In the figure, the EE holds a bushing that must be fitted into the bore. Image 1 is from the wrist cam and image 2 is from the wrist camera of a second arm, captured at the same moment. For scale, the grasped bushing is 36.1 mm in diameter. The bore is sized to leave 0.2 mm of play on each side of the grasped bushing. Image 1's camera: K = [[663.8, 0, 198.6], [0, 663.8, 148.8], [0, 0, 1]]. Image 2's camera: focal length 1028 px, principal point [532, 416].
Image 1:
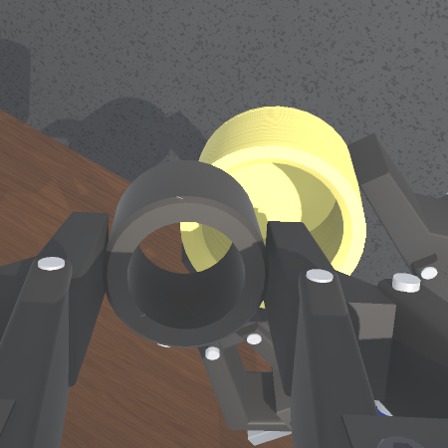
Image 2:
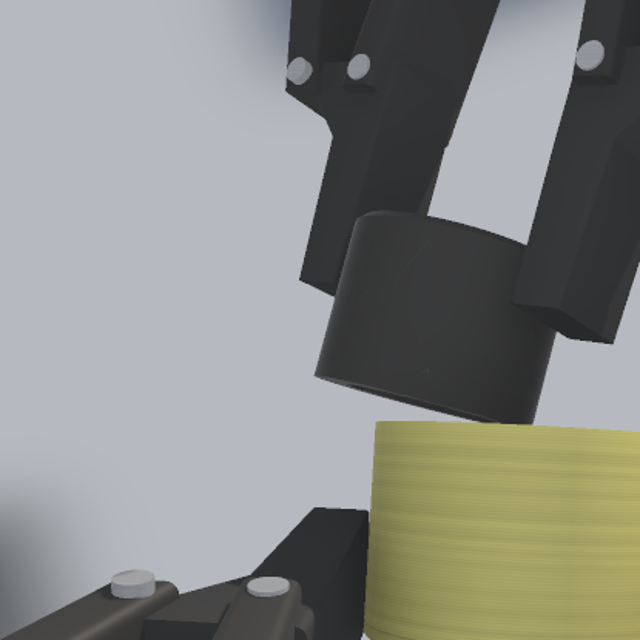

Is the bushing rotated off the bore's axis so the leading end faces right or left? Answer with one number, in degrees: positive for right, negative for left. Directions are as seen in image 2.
-11

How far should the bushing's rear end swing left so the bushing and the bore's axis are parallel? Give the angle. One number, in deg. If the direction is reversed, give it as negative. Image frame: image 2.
11

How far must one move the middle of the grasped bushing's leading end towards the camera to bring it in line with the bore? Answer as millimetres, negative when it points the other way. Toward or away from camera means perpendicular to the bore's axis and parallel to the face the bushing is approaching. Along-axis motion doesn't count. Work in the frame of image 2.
13.0
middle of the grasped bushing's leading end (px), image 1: [185, 228]
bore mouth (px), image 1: [271, 231]
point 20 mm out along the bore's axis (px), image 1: [267, 274]
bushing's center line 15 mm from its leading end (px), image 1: [185, 253]
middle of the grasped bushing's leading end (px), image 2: [423, 404]
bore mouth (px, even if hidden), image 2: [532, 430]
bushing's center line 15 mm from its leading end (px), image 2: [446, 316]
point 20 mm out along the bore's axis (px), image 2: [539, 299]
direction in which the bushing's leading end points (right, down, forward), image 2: [-0.25, 0.97, -0.05]
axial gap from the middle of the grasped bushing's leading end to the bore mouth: 3.7 mm
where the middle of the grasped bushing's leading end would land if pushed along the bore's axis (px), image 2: [422, 427]
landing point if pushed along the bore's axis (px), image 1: [187, 221]

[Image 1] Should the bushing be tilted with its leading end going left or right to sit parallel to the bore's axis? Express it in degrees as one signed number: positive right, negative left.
9
